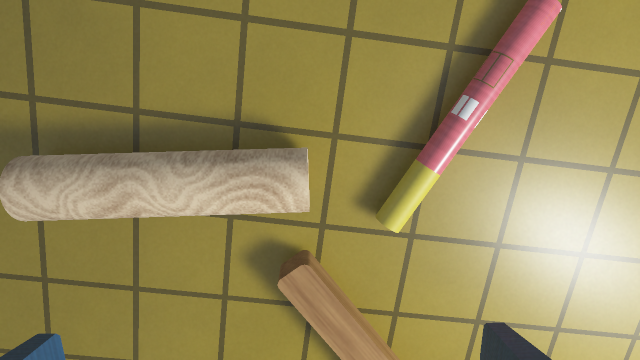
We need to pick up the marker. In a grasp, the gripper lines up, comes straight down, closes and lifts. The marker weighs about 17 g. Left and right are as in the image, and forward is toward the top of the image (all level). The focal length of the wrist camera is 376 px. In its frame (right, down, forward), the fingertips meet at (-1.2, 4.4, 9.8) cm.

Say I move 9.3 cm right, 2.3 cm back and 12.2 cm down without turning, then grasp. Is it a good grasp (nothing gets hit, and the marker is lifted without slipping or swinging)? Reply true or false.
false
